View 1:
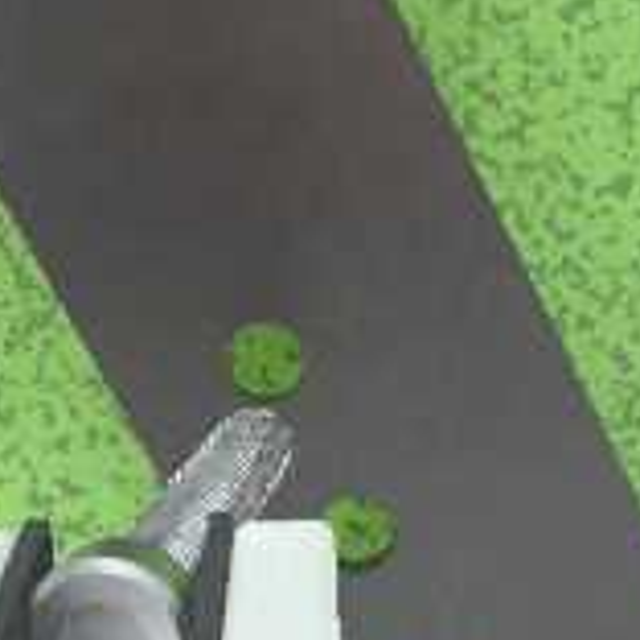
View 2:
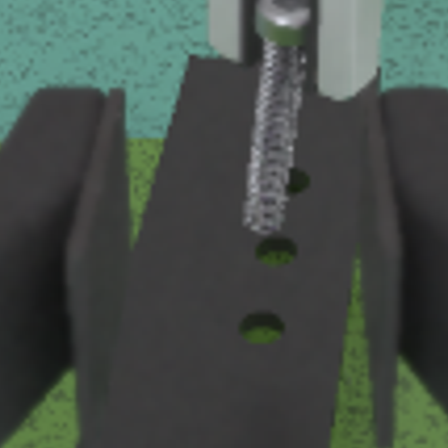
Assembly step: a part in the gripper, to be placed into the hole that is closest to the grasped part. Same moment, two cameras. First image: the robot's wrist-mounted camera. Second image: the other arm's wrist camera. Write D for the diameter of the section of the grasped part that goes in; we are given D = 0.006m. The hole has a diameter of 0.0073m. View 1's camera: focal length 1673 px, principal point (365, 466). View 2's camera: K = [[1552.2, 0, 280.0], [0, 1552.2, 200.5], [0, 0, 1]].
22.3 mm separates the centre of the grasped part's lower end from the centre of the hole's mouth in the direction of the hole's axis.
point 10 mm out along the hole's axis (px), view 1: (261, 386)
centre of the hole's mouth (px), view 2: (261, 327)
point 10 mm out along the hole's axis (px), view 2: (259, 284)
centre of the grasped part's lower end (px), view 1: (256, 443)
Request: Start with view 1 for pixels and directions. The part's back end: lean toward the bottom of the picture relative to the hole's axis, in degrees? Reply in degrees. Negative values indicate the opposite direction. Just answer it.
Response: +1
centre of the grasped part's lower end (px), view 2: (262, 220)
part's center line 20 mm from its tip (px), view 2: (275, 126)
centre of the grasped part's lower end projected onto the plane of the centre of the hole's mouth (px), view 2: (268, 320)
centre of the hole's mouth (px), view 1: (264, 364)
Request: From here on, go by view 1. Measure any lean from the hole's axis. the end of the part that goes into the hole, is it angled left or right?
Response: right
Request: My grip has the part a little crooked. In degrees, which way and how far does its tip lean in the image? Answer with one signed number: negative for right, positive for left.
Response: -8°
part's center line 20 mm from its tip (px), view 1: (200, 517)
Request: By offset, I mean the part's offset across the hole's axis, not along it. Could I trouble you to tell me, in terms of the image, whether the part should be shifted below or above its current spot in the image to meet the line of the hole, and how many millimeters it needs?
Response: Above, 1.8 mm
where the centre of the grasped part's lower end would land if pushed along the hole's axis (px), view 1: (265, 384)
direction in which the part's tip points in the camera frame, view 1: [0.12, -0.26, 0.96]
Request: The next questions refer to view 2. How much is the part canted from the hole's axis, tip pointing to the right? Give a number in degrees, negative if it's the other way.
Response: -7
